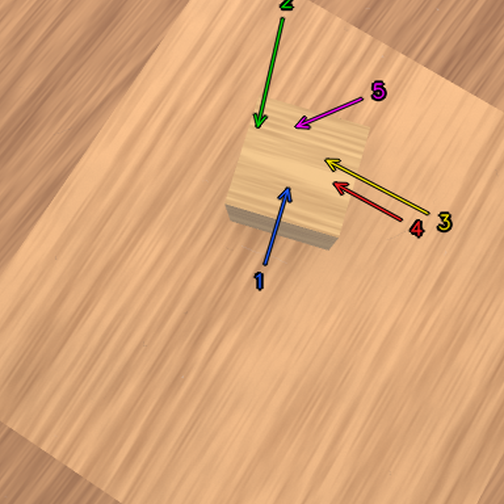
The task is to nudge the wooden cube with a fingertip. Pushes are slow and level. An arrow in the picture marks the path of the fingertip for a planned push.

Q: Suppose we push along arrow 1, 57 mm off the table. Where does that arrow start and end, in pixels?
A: From (265, 263) to (287, 189)

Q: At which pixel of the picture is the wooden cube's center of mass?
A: (295, 177)

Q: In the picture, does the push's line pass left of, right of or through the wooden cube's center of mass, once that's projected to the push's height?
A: Through it

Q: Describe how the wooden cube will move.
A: It slides along with almost no turn.
